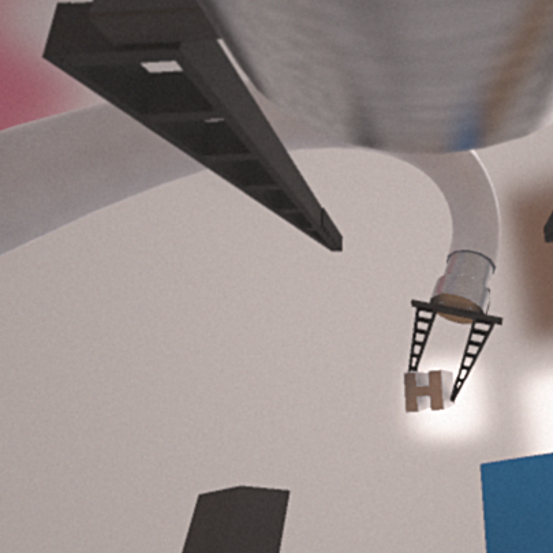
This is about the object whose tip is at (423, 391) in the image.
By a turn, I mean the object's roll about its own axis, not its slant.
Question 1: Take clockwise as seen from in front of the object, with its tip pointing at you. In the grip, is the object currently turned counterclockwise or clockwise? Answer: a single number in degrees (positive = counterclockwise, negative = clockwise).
18
